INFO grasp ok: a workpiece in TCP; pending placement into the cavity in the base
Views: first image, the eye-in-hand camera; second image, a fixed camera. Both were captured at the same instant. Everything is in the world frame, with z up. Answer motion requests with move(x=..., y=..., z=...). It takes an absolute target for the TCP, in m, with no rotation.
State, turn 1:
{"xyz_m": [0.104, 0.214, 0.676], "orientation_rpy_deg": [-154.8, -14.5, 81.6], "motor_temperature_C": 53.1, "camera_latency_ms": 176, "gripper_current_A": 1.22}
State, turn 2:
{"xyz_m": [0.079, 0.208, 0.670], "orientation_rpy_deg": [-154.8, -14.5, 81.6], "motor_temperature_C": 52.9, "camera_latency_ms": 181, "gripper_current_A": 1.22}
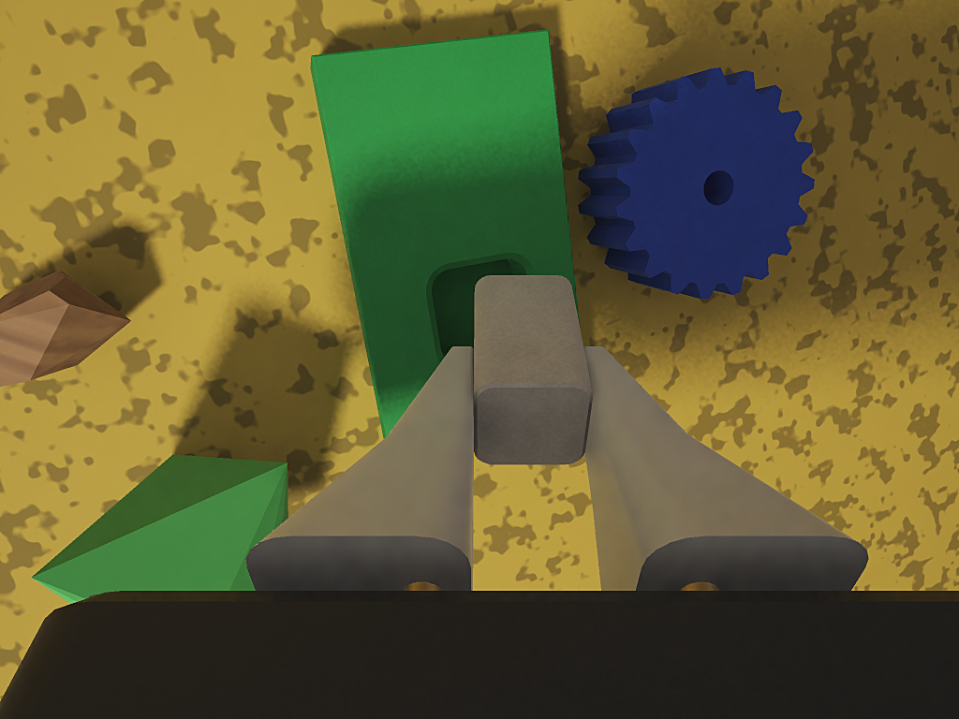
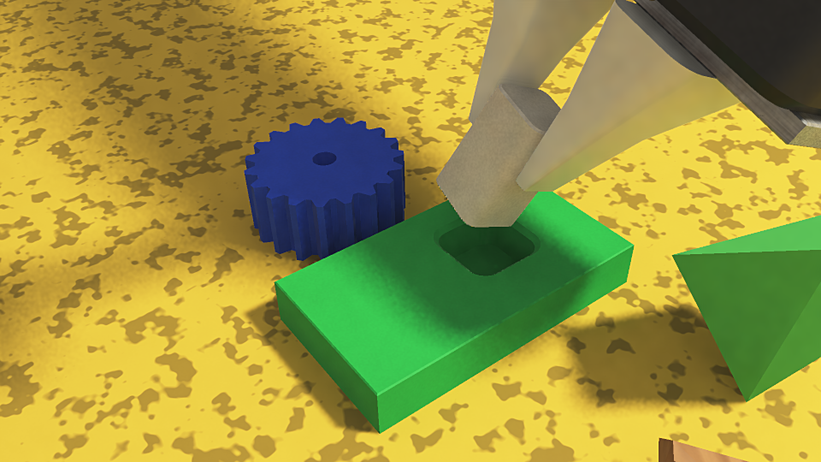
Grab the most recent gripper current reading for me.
1.22 A
